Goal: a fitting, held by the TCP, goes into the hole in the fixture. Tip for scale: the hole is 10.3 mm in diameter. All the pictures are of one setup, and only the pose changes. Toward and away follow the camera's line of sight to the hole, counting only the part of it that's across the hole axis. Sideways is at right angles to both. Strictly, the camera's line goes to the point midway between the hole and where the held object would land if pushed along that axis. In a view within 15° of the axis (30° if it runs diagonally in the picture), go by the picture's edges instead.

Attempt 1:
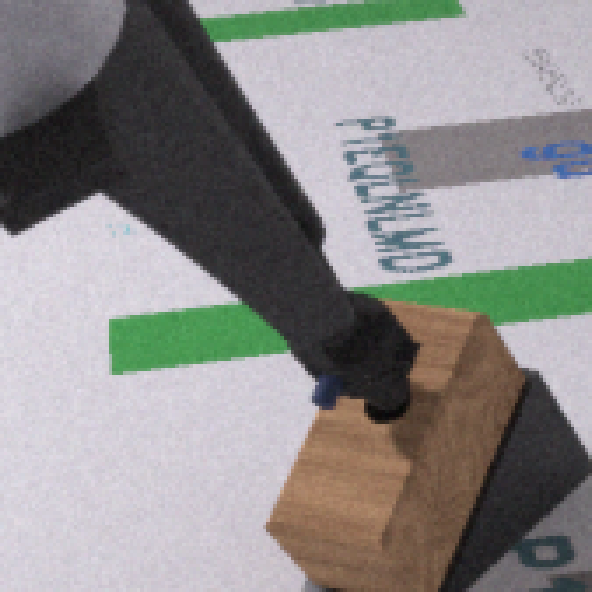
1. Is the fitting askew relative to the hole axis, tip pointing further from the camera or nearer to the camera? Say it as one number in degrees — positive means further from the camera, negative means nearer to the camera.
2

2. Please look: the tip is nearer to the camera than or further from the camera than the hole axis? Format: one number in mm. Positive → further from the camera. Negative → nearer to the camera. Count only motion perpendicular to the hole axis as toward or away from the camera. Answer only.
0.6

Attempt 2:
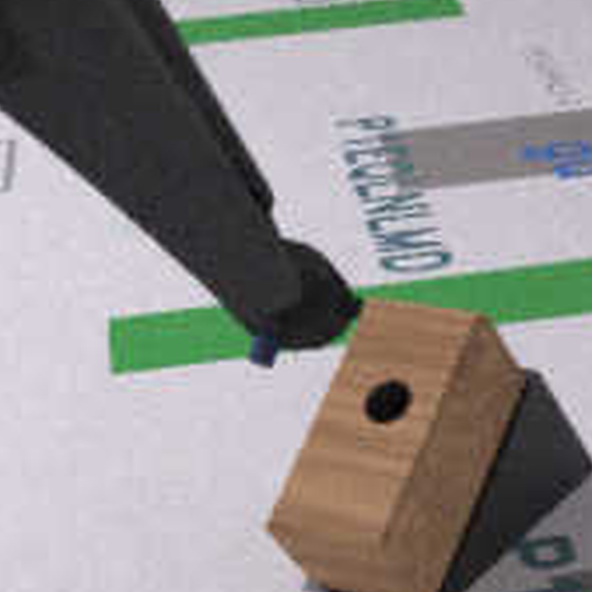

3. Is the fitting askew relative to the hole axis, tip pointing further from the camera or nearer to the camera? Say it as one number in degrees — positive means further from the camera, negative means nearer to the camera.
16
